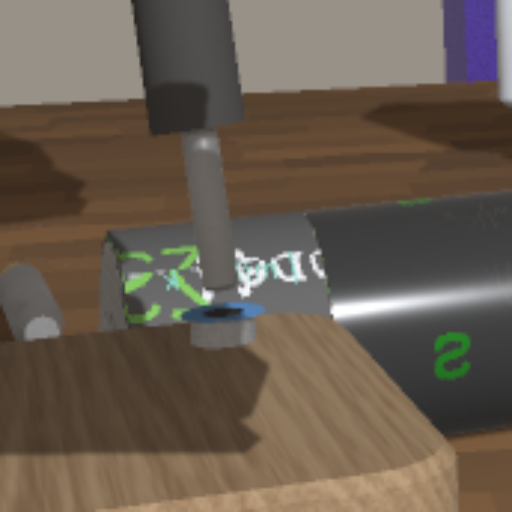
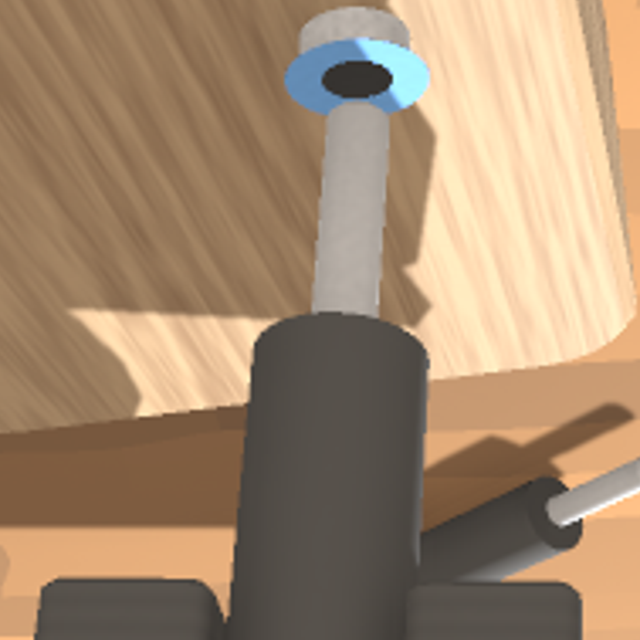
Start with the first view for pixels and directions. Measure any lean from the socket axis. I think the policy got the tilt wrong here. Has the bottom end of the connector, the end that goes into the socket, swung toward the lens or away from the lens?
toward
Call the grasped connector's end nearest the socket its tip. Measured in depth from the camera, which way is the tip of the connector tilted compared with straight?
Toward the camera
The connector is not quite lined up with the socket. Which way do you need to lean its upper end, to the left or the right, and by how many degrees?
To the right, 6°
